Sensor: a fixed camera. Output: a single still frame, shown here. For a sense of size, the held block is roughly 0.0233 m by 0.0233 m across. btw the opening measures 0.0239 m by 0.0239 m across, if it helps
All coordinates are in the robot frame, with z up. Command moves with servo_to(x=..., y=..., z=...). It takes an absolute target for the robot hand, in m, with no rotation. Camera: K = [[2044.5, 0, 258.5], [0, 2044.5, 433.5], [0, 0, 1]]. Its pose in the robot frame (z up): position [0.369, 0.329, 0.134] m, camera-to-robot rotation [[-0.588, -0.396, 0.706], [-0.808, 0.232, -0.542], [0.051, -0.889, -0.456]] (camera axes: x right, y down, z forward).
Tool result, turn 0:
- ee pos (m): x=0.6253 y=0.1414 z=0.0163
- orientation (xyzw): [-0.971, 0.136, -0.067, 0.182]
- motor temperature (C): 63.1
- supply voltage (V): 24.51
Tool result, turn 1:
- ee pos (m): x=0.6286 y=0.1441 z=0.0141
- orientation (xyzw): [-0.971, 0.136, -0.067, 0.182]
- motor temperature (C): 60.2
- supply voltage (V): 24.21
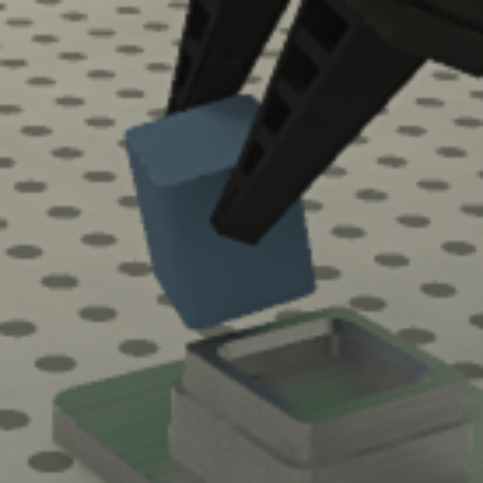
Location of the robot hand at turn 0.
x=0.6253 y=0.1414 z=0.0163
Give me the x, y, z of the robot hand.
x=0.6286 y=0.1441 z=0.0141
